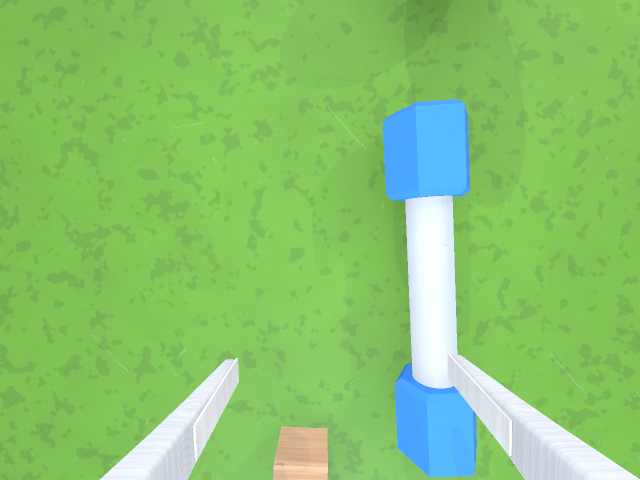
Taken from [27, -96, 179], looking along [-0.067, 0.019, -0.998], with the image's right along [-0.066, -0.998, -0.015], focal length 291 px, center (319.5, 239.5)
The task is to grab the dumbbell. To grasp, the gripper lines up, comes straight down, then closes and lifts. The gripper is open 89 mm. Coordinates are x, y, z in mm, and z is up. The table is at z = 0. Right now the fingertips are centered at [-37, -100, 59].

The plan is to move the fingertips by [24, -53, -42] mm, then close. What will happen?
It's held firmly, and lifts cleanly.

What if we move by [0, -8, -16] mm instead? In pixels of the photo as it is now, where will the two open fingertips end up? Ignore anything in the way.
[265, 351] and [450, 347]

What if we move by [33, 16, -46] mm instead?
[229, 275] and [383, 271]

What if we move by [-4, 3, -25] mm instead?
[247, 352] and [420, 348]

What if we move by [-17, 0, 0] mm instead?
[241, 408] and [448, 404]

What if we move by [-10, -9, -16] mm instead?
[269, 371] and [453, 368]
